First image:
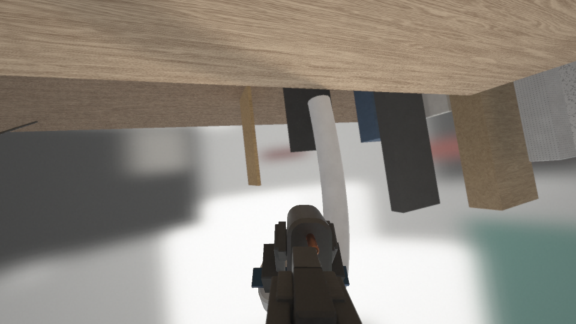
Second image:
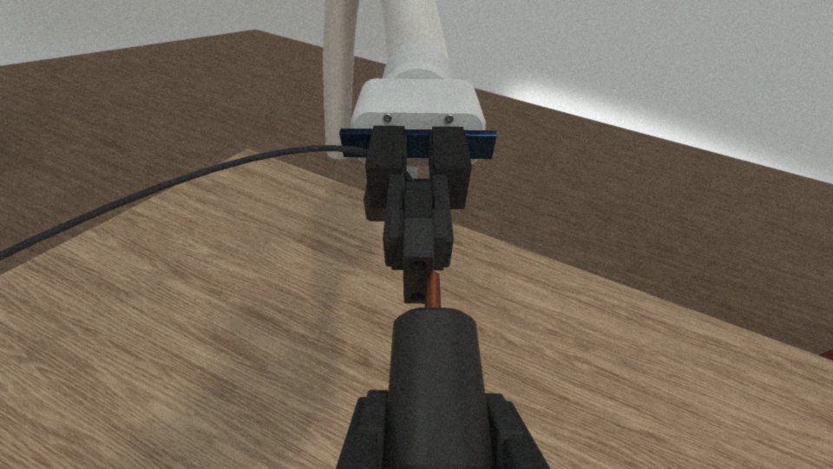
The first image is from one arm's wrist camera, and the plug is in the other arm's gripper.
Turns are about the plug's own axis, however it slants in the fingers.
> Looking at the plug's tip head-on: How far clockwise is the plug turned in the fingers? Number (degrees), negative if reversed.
+1
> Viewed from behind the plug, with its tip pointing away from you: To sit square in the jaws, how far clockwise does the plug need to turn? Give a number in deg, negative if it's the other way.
+1
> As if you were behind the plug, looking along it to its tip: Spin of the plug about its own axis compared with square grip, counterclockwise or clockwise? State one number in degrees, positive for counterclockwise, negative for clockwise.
+1
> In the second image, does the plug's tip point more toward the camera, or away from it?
away
